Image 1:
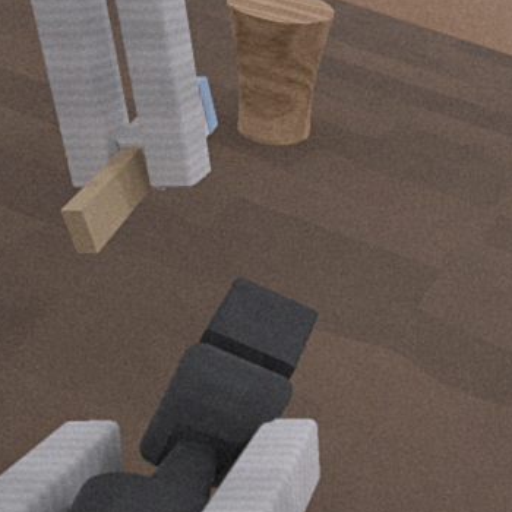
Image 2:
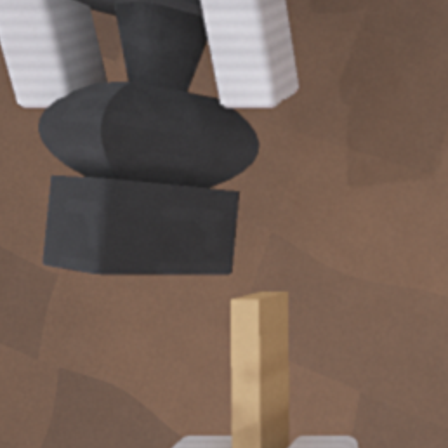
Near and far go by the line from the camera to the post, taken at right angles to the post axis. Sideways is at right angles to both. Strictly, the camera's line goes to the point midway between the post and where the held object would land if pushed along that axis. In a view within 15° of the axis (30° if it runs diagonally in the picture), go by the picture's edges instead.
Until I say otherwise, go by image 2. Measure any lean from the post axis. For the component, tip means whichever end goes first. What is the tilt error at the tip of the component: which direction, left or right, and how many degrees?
Left, 5°

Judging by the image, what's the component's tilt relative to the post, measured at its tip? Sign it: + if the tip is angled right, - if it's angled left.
-5°

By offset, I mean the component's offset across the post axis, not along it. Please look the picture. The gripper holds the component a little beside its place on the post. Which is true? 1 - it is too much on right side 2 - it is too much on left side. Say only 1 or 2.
2

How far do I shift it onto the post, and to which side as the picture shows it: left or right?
11.7 mm to the right

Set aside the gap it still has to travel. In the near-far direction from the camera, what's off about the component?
It's too far from the camera.

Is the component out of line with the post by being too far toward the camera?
No
